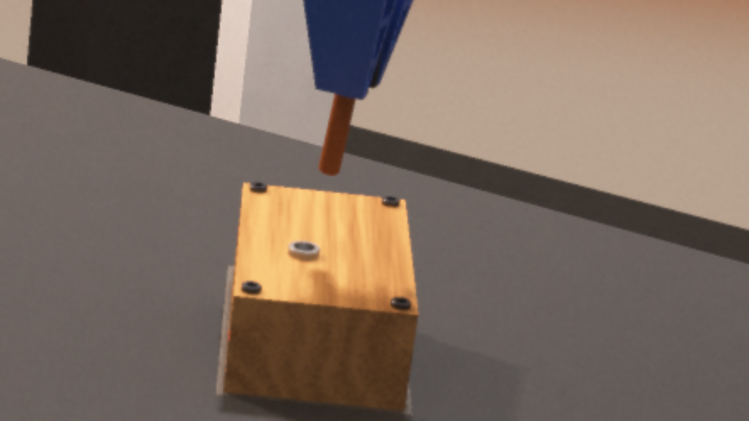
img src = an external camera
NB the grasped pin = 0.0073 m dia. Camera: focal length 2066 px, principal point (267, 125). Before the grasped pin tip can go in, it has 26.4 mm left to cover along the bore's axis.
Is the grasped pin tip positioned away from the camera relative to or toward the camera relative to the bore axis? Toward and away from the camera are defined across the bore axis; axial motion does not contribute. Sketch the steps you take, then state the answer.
Tip at (328, 171), bore at (304, 246)
Gap along the axis ≈ 26.4 mm
Pushed straight in, it lands at (319, 244)
Its miss has a component of 3.9 px away from the camera
Scale that way ≈ 1.14 px/mm
Offset = 3.9 / 1.14 = 3.4 mm
Answer: Away
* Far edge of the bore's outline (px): (305, 242)
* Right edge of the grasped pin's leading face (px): (337, 173)
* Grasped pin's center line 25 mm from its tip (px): (343, 103)
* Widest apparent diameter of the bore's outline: 22 px
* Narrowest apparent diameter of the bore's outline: 9 px
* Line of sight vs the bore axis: 67 degrees
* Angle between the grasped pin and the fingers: 4 degrees
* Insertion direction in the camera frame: [-0.11, 0.94, 0.33]
